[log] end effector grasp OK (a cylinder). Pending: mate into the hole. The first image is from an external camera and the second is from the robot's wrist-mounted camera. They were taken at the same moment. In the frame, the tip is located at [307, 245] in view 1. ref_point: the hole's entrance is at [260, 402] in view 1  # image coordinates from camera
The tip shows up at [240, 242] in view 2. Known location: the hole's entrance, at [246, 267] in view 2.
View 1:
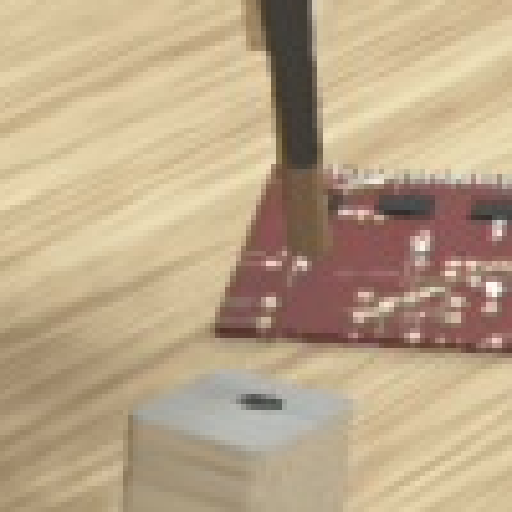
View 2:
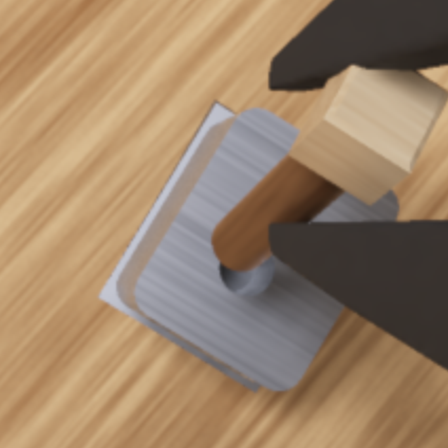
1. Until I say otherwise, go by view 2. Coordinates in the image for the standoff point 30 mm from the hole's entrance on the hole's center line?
[300, 273]
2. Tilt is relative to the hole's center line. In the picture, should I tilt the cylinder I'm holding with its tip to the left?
No
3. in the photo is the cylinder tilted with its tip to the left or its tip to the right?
left
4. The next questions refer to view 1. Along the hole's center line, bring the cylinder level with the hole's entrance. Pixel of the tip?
[293, 412]
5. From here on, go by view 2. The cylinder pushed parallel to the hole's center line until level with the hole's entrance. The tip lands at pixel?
[209, 242]
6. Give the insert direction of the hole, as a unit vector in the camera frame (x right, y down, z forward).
[-0.14, 0.00, 0.99]
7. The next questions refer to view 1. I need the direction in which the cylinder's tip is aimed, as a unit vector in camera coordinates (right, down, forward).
[0.10, 0.87, 0.48]
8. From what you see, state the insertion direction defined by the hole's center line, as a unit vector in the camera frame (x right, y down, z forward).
[-0.07, 0.97, 0.22]
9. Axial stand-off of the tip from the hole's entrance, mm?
21 mm
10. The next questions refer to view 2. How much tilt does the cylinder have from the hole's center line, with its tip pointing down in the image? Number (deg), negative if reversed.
16
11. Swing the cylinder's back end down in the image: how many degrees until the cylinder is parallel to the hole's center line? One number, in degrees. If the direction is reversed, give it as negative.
16
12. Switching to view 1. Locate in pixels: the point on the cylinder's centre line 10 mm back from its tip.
[301, 174]
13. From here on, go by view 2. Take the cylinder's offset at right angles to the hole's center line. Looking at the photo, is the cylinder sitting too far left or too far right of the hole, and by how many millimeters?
Too far left, 4 mm
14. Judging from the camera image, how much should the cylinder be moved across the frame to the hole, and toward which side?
4 mm toward the right
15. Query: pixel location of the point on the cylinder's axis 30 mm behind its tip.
[357, 134]
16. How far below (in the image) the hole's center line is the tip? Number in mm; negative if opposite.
-3
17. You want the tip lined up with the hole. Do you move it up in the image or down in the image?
Down
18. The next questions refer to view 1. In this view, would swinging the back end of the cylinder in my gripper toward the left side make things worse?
Yes
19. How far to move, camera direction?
2 mm away from the camera.
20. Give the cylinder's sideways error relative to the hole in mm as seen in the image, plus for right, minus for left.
+4 mm
